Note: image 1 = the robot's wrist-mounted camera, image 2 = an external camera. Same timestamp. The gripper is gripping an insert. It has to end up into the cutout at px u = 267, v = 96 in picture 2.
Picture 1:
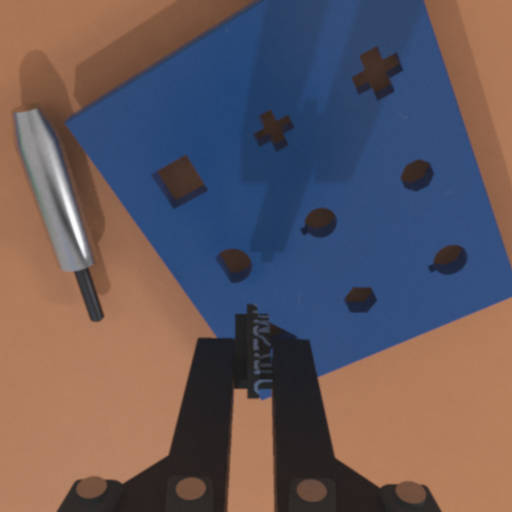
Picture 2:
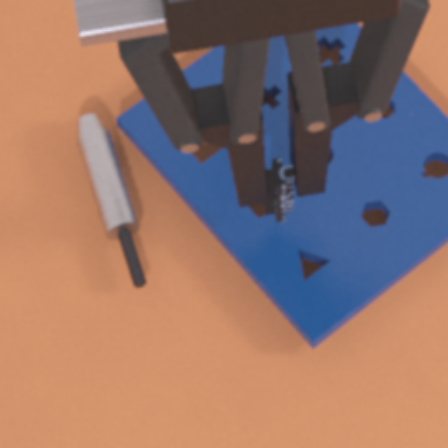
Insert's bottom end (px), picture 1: [251, 318]
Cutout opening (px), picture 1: [273, 131]
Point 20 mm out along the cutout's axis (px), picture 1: [277, 162]
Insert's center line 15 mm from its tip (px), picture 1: [252, 355]
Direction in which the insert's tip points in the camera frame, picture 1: [-0.01, -0.61, 0.79]
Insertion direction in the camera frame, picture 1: [-0.01, -0.60, 0.80]
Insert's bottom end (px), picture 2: [278, 209]
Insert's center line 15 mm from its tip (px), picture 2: [278, 187]
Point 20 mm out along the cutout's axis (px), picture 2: [267, 65]
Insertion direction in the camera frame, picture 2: [-0.01, 0.52, 0.86]
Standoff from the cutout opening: 11.3 mm
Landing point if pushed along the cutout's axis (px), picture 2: [278, 225]
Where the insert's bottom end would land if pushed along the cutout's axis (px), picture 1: [251, 294]
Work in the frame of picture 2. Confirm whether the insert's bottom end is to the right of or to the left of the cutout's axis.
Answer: Right
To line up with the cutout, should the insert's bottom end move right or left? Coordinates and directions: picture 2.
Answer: Left
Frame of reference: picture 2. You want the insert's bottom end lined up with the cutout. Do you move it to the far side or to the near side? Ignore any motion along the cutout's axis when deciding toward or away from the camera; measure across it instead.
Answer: Far side
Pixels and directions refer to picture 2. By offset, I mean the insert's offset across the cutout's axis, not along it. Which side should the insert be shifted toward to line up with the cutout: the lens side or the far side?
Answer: the far side
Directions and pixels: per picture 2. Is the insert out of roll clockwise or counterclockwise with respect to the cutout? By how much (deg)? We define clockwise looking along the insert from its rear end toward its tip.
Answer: Clockwise, 29°
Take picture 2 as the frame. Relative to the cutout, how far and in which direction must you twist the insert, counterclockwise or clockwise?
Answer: Twist it 29° counterclockwise.
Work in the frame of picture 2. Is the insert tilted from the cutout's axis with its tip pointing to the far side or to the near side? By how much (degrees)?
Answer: 0°
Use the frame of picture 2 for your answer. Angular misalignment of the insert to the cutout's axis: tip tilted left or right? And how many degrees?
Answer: 0°
